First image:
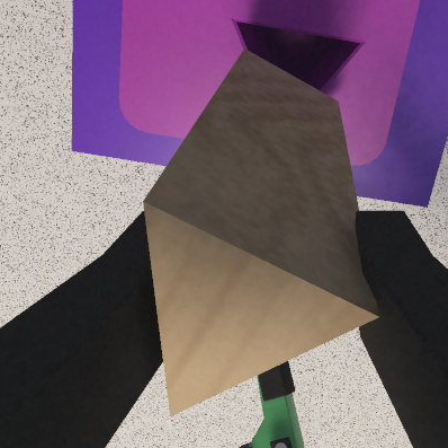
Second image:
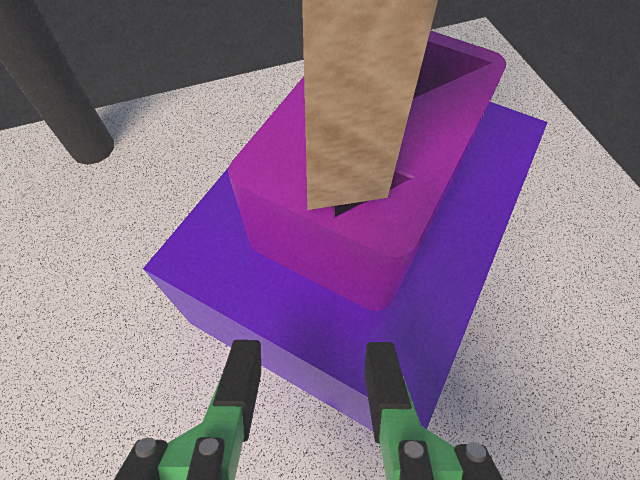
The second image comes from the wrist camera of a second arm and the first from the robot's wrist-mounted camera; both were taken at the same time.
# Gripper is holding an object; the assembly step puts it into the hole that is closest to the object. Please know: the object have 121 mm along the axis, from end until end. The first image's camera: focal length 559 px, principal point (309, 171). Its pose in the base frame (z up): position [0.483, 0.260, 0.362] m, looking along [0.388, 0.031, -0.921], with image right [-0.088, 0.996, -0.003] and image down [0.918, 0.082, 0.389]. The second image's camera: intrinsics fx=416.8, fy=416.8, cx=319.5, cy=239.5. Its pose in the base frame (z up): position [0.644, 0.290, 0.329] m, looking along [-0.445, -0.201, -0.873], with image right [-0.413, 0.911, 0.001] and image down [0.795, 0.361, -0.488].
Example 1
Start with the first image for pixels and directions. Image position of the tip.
(277, 101)

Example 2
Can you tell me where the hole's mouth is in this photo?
(292, 68)

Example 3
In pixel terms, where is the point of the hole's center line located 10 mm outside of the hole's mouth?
(291, 75)

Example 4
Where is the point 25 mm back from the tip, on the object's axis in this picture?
(273, 122)

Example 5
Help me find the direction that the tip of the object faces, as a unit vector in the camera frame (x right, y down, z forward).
[0.00, -0.37, 0.93]

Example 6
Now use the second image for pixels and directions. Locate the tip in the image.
(342, 185)

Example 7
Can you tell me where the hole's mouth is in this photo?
(359, 177)

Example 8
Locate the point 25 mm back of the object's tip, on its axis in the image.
(346, 146)

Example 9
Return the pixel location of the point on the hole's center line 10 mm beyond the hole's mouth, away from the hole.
(361, 163)

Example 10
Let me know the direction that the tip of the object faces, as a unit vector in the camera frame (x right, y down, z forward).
[-0.01, 0.51, 0.86]

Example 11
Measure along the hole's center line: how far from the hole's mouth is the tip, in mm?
4.8 mm

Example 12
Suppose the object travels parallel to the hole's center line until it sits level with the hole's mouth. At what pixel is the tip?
(342, 191)

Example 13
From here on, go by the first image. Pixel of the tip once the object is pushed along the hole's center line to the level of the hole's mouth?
(278, 97)

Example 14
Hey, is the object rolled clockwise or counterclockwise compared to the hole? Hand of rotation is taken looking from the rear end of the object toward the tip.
Clockwise

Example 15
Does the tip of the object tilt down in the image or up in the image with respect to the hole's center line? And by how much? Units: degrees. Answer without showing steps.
1 deg down

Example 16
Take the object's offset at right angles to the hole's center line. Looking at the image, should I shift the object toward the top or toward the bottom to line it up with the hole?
Shift it toward the top of the image.

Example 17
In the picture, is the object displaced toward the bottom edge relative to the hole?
Yes

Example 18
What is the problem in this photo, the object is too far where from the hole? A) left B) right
A

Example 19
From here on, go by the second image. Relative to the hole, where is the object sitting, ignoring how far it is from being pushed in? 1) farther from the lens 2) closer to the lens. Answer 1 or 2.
2

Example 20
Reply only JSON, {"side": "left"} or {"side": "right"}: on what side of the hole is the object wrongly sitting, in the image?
{"side": "left"}

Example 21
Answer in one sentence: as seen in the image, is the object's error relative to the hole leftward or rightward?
Its error is leftward.

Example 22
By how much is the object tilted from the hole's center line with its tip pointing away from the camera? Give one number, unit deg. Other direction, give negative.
-1
